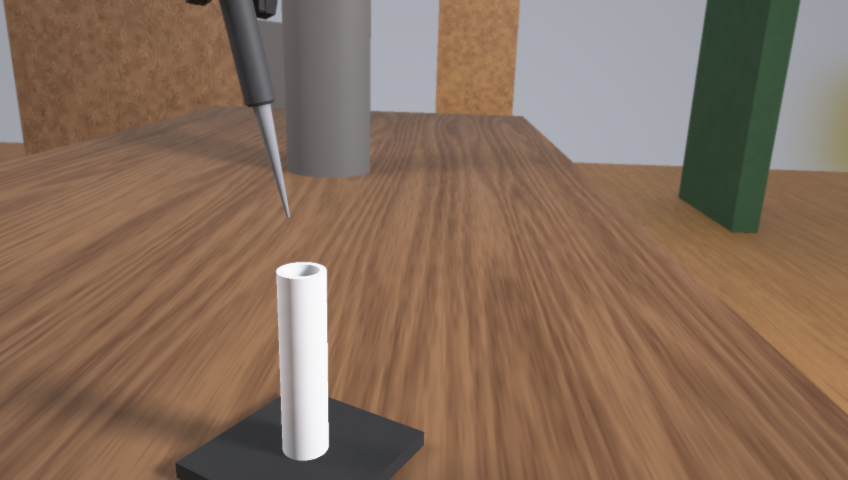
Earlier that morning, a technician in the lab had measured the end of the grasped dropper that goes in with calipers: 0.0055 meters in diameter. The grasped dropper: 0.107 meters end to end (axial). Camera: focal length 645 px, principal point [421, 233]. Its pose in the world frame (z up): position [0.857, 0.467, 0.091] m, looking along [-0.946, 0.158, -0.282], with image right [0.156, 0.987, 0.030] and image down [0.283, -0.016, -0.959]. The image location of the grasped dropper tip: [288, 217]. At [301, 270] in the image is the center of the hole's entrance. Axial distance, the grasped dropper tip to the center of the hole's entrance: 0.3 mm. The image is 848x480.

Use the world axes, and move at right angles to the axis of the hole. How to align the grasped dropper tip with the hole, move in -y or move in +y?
+y
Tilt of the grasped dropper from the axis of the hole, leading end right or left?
Right
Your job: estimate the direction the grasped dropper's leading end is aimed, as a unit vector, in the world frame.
[0.02, 0.20, -0.98]
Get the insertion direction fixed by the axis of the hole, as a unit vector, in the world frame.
[0.00, 0.00, -1.00]
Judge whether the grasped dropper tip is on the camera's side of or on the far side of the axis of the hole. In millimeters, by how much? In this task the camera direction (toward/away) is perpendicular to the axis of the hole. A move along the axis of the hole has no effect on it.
Far side, 50.9 mm
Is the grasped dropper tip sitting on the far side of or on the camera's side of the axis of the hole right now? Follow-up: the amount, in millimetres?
Far side, 50.9 mm
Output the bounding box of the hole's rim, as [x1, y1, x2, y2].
[282, 264, 319, 276]
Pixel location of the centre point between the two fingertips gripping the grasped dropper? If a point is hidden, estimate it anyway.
[232, 8]
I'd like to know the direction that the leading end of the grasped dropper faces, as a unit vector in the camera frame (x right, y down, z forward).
[0.17, 0.94, 0.29]
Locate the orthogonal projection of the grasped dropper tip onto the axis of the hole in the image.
[301, 269]
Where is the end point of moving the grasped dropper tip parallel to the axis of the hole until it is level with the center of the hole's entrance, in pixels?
[288, 217]
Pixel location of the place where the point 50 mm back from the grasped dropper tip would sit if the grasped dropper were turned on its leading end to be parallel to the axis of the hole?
[283, 57]
